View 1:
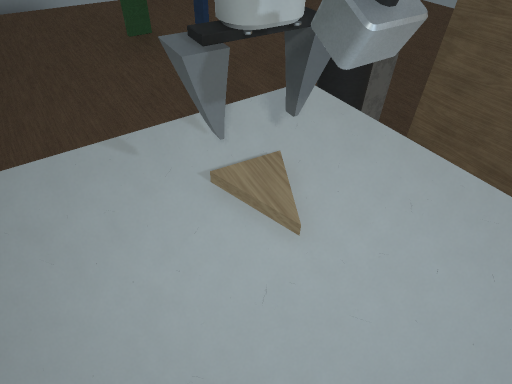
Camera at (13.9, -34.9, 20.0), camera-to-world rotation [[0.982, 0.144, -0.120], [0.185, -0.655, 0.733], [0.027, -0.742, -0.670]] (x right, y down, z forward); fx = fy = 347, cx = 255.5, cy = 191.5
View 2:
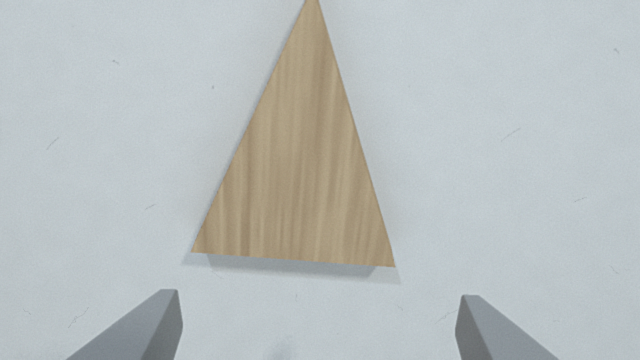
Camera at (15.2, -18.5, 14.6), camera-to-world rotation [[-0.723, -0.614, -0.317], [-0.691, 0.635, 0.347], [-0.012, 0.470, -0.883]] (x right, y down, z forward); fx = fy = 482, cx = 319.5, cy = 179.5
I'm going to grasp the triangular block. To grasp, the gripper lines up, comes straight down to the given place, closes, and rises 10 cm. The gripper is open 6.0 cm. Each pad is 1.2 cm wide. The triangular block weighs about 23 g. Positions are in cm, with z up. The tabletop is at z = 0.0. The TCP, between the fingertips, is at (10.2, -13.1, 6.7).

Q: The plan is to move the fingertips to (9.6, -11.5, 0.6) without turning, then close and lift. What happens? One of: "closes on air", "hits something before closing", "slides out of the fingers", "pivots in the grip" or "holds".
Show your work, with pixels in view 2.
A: Open fingertips: (214, 216) and (388, 220)
Their height above the table: 0.6 cm
Way in: a finger hits the triangular block at (204, 221).
Answer: hits something before closing

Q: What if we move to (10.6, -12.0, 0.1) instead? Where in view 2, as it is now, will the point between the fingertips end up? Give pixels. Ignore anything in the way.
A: (291, 183)

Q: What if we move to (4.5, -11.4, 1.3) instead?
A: (399, 311)

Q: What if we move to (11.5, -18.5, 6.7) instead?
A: (481, 95)
